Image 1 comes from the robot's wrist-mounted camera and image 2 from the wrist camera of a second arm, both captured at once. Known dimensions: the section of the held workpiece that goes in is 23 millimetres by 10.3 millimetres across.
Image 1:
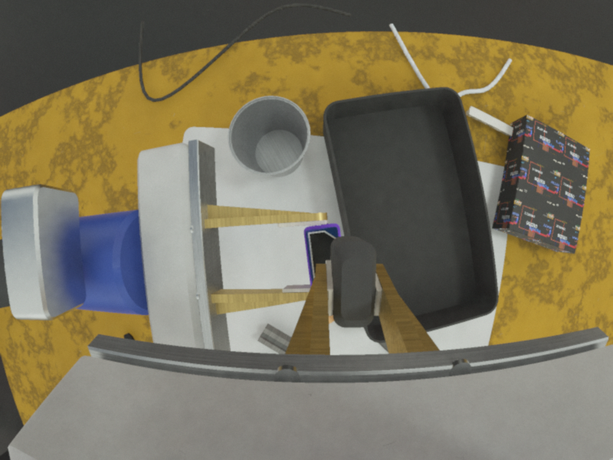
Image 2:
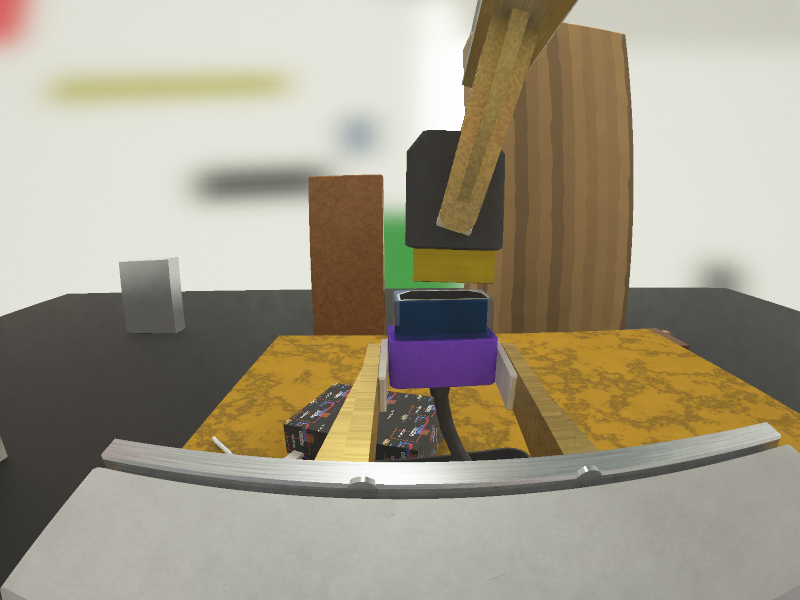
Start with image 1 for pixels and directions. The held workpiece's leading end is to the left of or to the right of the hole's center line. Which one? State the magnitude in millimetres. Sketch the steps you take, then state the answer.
Leading end at [345, 267], hole at [325, 259]
Gap along the axis ≈ 2.7 mm
Pushed straight in, it lands at [344, 266]
Its miss has a component of 19.7 px to the right
Scale that way ≈ 2.32 px/mm
Offset = 19.7 / 2.32 = 8.5 mm
Answer: 8.5 mm right
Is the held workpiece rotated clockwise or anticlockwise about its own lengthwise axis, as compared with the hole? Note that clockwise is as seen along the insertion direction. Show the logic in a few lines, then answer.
Across its leading end, its midline runs from [332, 267] to [357, 267]
Matched to the hole, that would run from [333, 269] to [357, 266]
So it's rolled about 7° clockwise
Answer: clockwise
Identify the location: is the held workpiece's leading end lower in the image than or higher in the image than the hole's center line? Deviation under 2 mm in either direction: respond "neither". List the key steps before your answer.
Leading end at [345, 267], hole at [325, 259]
Gap along the axis ≈ 2.7 mm
Pushed straight in, it lands at [344, 266]
Its miss has a component of 7.7 px toward the bottom of the picture
Scale that way ≈ 2.3 px/mm
Offset = 7.7 / 2.3 = 3.3 mm
Answer: lower
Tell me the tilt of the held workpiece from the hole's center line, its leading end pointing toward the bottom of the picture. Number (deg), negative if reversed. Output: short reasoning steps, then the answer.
Leading end at [345, 267]
30 mm back along its center line: [352, 281]
If it were straight, that would be at [350, 279]
The difference has a component of 1.7 px toward the bottom of the picture
At about 2.94 px/mm, that's 1.7 / 2.94 = 0.6 mm
Its back end leans asin(0.6 / 30) = 1° that way, so its leading end points toward the top of the picture
Answer: -1
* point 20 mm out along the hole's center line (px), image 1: [325, 265]
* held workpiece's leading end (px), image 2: [452, 279]
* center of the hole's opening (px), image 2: [441, 294]
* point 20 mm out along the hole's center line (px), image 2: [442, 221]
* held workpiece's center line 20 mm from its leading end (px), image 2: [454, 211]
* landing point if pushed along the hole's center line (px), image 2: [452, 288]
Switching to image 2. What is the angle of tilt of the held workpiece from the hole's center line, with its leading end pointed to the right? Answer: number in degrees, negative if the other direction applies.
-1
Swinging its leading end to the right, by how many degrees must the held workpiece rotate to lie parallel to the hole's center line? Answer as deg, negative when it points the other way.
1
